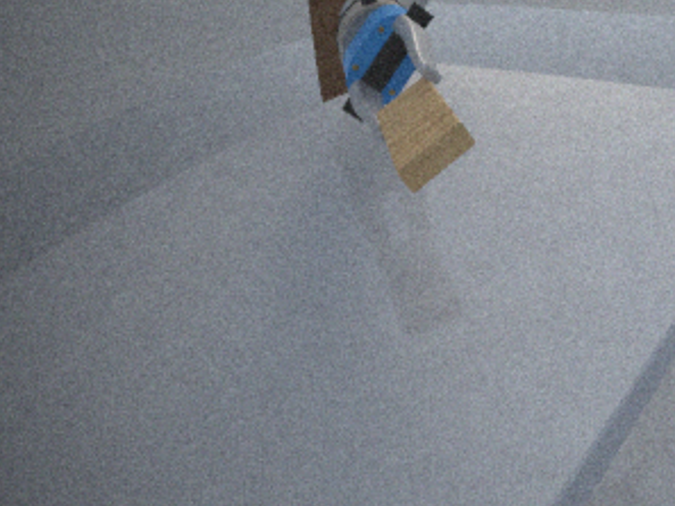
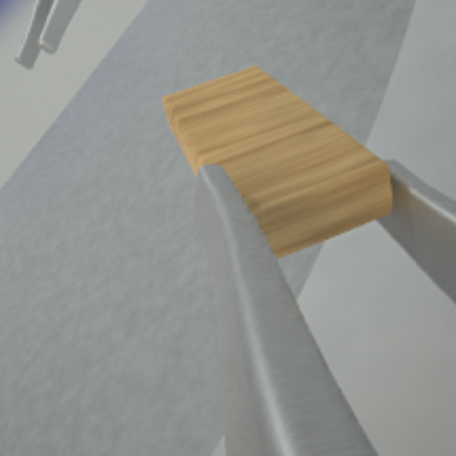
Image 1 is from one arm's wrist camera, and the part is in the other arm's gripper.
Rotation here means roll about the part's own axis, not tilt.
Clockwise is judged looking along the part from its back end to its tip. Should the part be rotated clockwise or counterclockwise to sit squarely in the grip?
Clockwise
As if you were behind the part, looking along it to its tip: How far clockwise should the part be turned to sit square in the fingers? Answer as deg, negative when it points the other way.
19
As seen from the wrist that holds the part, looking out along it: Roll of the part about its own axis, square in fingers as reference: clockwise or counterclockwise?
Counterclockwise
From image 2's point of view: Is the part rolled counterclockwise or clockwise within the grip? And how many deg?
Counterclockwise, 19 deg
